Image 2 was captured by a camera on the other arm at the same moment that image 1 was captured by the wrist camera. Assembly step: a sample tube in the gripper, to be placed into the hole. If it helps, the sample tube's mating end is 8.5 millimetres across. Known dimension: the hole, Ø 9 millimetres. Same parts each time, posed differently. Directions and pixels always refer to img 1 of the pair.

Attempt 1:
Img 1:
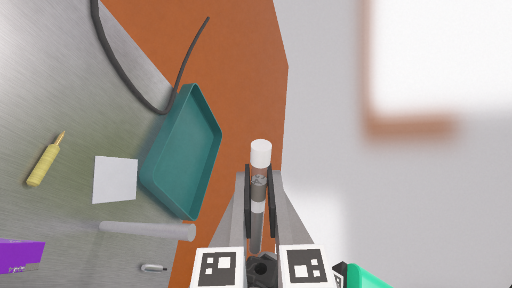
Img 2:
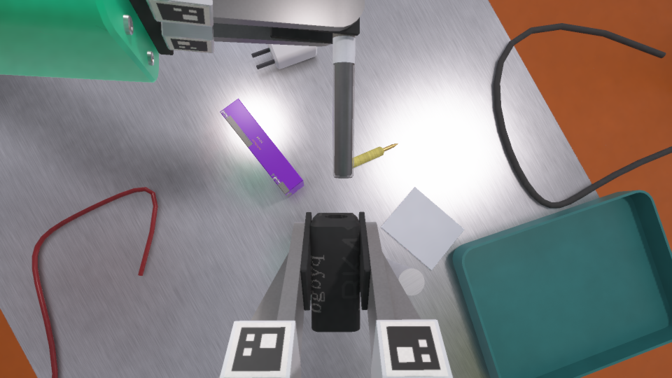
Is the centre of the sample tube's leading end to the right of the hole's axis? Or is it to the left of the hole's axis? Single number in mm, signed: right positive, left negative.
-3.6
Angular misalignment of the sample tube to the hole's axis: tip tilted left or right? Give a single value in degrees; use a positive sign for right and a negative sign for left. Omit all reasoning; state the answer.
-4
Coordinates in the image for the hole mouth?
(260,268)
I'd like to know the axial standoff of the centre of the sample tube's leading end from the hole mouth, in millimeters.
15.4

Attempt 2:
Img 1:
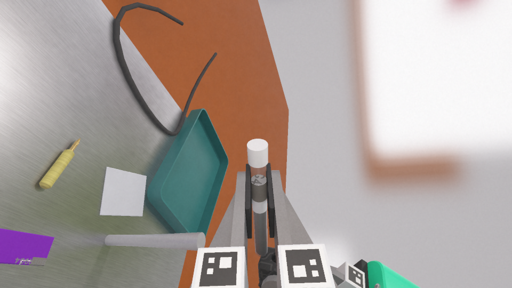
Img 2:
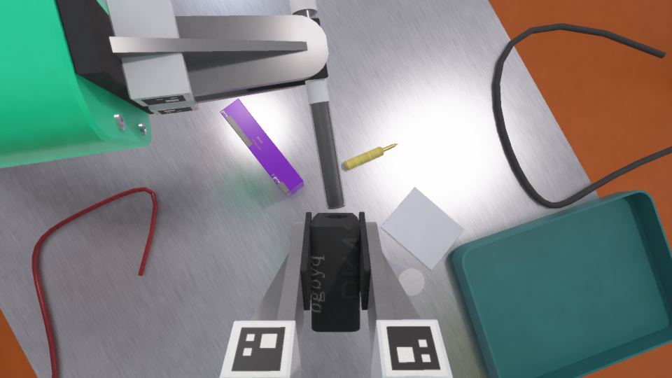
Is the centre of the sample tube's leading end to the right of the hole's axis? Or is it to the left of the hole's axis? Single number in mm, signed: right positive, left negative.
-10.9
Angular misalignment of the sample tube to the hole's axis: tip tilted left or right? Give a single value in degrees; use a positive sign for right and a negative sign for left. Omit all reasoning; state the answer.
-1
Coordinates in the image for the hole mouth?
(277,257)
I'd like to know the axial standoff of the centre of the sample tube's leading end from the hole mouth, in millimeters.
2.3

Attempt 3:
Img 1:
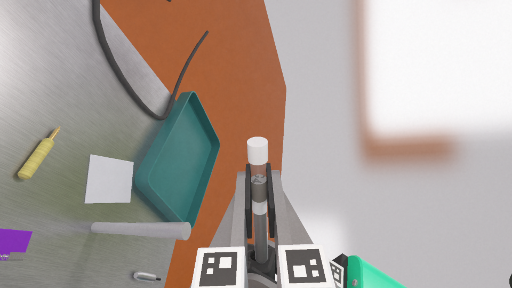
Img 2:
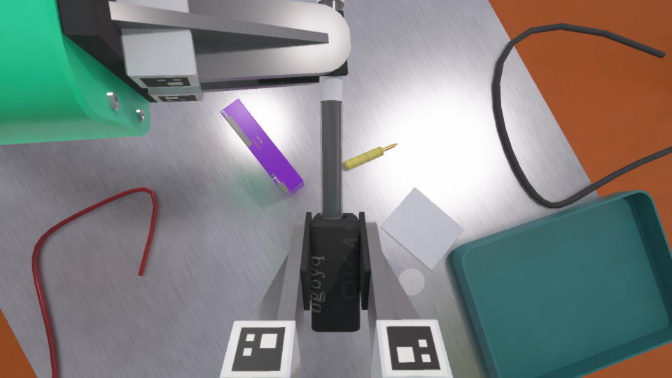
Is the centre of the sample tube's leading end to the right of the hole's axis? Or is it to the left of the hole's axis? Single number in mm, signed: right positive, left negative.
3.3
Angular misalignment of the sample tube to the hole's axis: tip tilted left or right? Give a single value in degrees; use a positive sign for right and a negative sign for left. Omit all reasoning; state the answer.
0
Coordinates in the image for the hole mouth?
(256,254)
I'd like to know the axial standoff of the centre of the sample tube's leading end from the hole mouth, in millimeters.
0.2

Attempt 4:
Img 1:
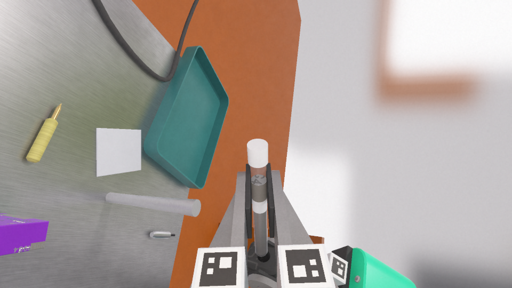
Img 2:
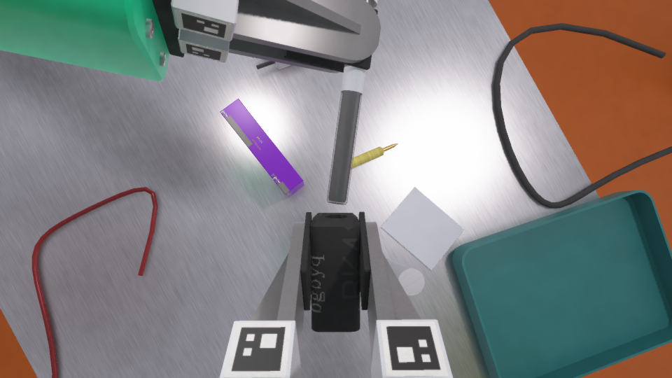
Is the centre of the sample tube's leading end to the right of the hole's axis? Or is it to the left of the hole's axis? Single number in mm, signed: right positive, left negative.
-1.4
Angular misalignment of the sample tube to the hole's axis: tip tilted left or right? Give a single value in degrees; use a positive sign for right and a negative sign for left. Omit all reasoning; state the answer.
-1
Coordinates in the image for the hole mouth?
(263,255)
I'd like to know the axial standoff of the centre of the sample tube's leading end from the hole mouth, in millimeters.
5.1

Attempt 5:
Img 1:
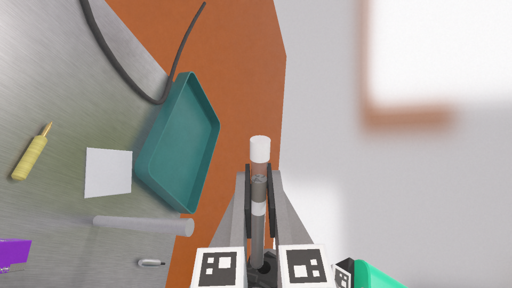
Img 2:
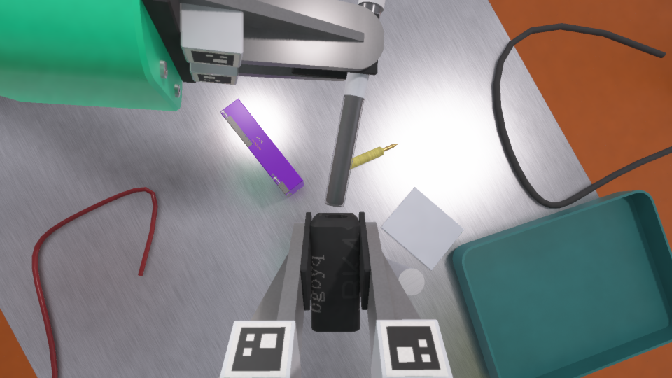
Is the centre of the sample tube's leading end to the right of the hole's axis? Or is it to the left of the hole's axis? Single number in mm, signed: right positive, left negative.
-4.5
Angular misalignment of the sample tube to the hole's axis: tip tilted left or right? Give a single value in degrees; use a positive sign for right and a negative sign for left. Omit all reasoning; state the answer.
-3
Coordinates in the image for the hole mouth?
(263,267)
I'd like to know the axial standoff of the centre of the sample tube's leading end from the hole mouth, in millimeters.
4.0

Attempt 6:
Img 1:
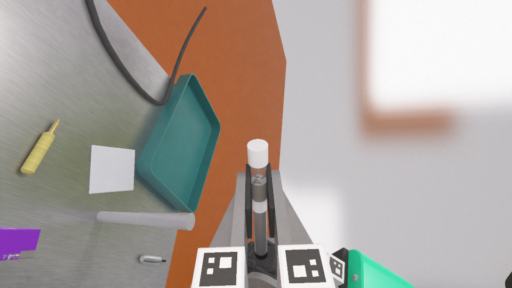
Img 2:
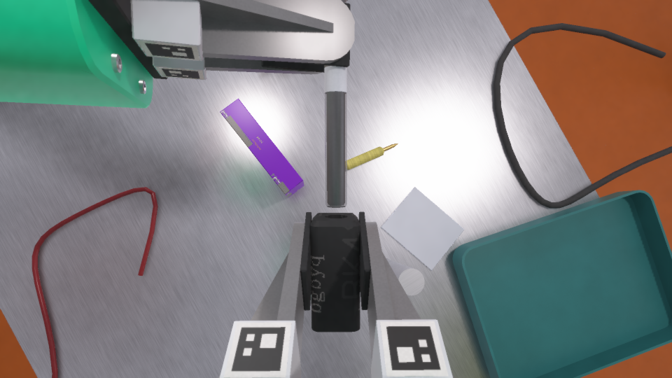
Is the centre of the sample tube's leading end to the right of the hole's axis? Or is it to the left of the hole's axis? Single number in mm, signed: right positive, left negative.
0.0
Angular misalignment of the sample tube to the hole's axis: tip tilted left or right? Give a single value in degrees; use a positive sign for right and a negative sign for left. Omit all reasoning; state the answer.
0
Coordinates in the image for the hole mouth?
(261,253)
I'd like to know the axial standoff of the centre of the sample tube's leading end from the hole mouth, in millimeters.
4.1
